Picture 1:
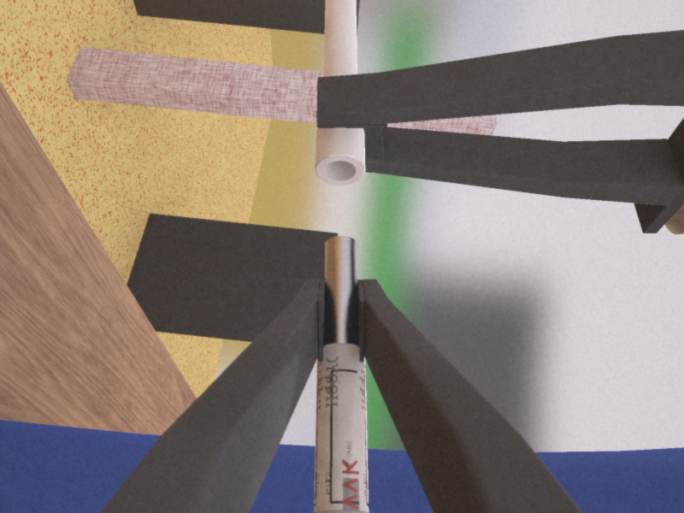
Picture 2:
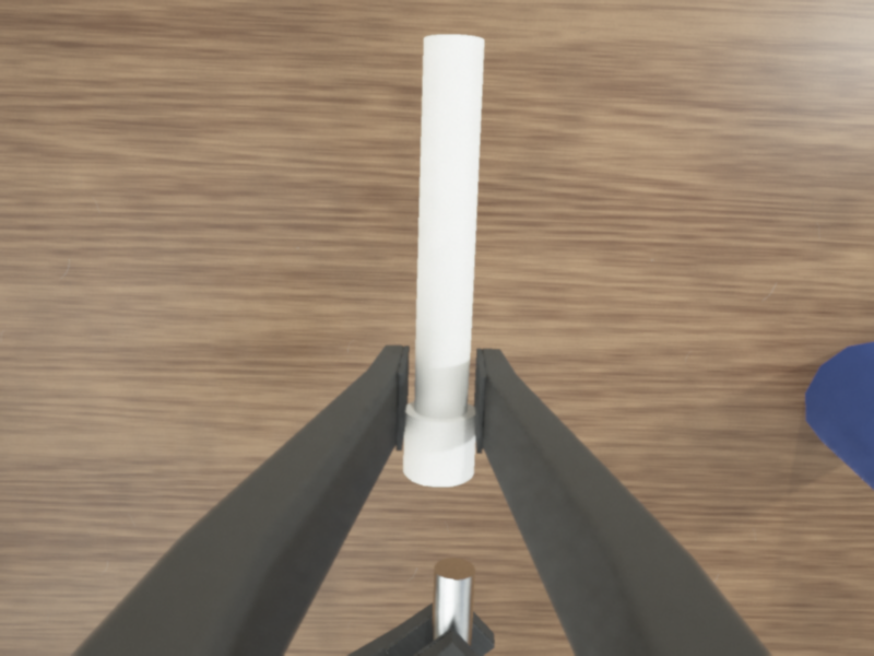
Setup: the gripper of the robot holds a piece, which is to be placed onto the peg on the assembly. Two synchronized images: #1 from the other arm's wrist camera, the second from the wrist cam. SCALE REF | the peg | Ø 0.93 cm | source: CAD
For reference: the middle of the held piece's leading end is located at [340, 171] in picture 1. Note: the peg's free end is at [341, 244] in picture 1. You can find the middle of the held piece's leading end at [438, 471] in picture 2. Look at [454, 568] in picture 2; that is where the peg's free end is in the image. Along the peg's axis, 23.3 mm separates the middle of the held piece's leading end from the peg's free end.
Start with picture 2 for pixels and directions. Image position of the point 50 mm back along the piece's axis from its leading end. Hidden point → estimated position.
[446, 243]

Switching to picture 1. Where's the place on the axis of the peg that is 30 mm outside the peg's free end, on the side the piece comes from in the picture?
[341, 162]

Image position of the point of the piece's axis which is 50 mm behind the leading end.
[340, 56]

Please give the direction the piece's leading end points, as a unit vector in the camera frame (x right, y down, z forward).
[0.00, 0.87, -0.49]

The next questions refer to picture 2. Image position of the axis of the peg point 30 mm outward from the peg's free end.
[459, 444]

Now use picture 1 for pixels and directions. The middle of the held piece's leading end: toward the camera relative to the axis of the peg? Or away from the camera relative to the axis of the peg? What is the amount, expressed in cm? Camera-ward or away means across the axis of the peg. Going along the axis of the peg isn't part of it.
Toward, 0.44 cm

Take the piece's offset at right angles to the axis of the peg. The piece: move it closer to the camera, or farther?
Farther

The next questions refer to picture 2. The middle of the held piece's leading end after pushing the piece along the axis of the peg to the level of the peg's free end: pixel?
[435, 567]

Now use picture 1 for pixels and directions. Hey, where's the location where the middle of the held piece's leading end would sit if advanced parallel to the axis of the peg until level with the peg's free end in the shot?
[340, 236]
